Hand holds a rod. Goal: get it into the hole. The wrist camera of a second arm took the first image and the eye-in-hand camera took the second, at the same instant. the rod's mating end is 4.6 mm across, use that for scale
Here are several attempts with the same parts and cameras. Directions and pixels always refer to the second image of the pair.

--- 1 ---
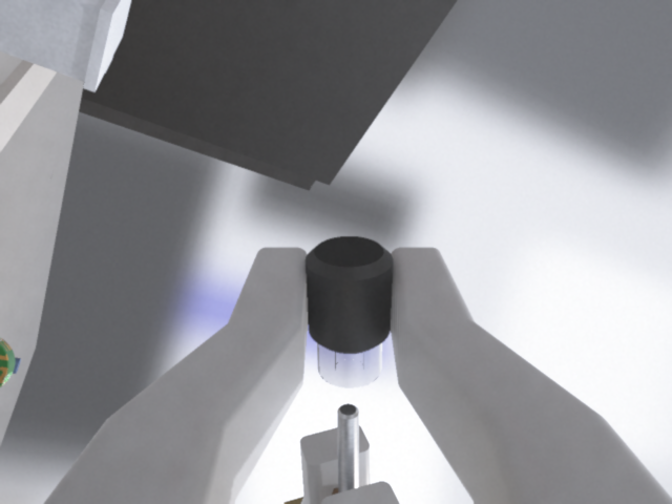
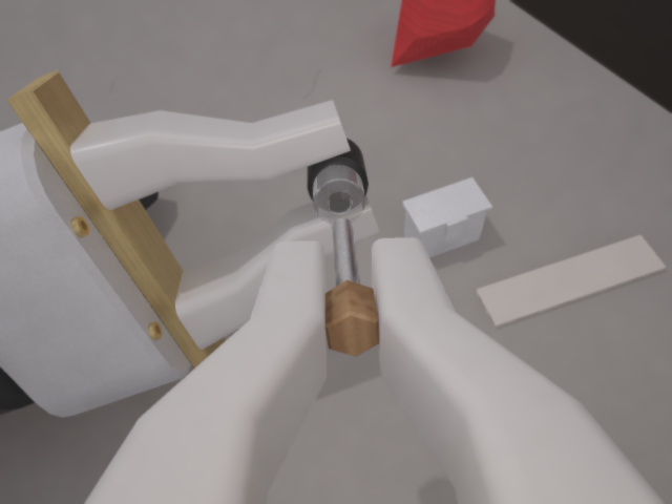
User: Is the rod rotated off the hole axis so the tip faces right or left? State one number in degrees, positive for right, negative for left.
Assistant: 0
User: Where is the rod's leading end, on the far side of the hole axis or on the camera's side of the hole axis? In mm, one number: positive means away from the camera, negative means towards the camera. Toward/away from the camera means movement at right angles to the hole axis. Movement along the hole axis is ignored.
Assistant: +0.3
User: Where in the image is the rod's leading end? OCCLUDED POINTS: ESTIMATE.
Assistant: (342, 226)
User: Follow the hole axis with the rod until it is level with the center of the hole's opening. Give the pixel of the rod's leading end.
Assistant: (340, 204)

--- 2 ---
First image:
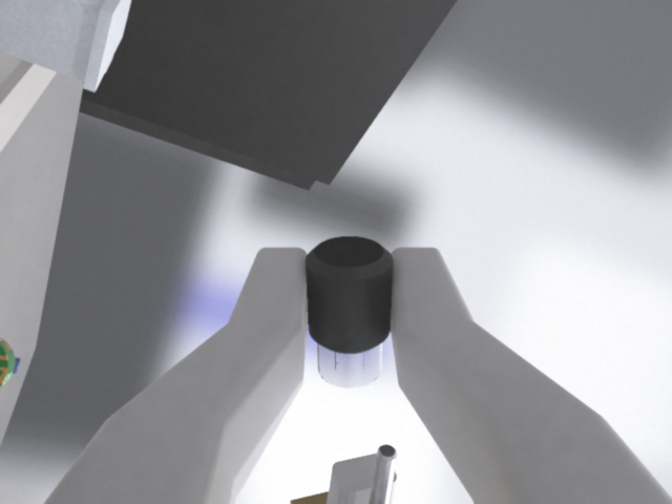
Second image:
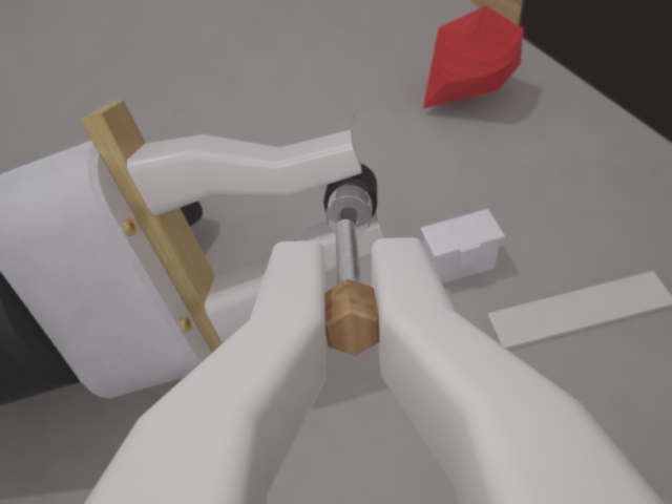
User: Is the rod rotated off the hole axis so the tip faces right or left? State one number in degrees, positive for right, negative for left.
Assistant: -5
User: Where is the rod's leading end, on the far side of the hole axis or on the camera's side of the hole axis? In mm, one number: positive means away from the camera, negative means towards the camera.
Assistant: -9.0
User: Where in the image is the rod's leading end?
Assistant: (345, 227)
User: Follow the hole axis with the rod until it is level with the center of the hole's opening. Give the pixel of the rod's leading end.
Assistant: (350, 185)

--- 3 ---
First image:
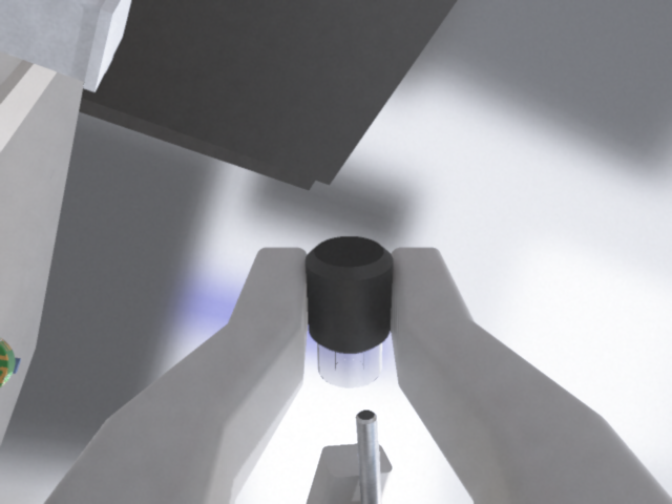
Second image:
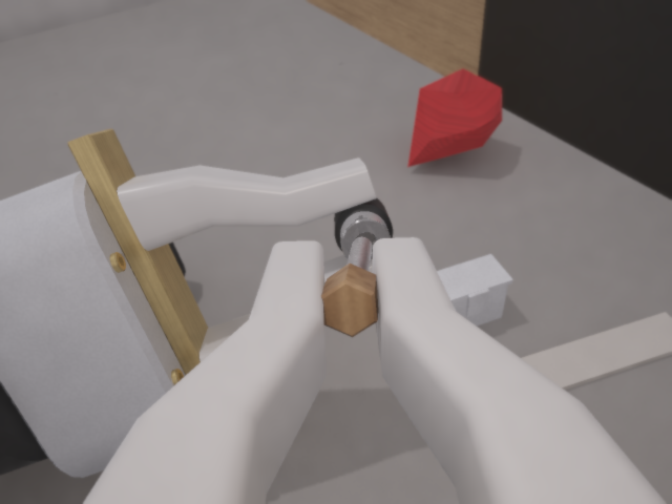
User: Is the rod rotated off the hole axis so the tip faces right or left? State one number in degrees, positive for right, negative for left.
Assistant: +6
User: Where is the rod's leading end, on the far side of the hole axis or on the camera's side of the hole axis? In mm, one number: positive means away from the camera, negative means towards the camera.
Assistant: -3.2
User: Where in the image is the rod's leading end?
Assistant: (362, 246)
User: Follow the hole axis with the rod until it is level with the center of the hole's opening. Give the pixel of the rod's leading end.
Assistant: (359, 232)

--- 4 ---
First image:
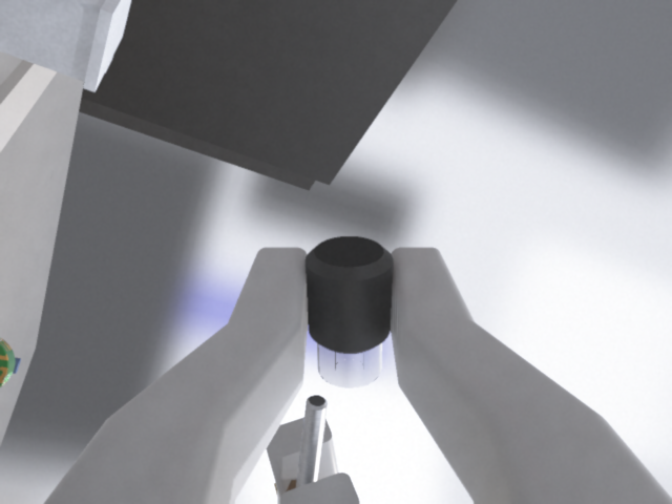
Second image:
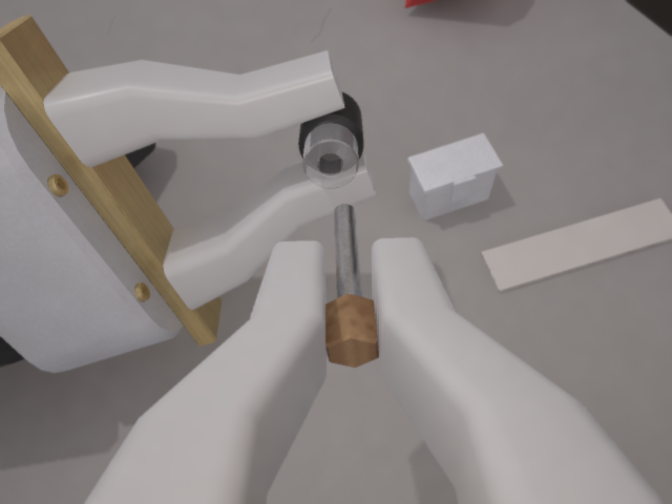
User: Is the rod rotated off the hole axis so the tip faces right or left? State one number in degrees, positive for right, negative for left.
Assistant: -2
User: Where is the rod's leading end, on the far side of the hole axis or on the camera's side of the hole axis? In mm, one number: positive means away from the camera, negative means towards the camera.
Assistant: +6.0
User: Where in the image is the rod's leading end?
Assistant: (344, 210)
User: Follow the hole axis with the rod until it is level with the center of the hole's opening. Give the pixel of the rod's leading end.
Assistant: (343, 188)

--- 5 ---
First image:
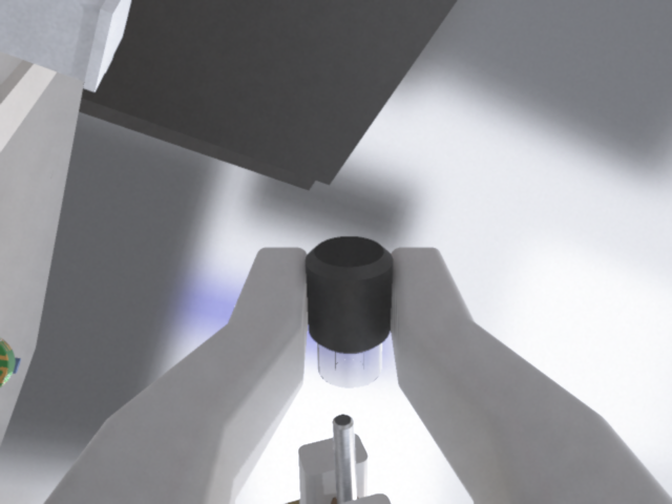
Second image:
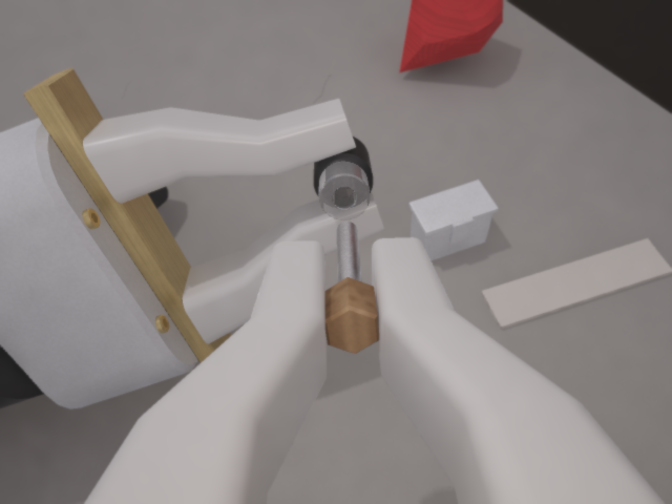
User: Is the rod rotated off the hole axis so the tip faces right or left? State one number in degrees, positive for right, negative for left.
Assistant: +1
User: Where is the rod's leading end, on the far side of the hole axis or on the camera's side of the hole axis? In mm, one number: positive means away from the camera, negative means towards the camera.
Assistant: +1.4
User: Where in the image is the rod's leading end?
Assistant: (346, 229)
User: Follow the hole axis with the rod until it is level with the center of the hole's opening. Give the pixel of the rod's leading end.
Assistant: (345, 203)
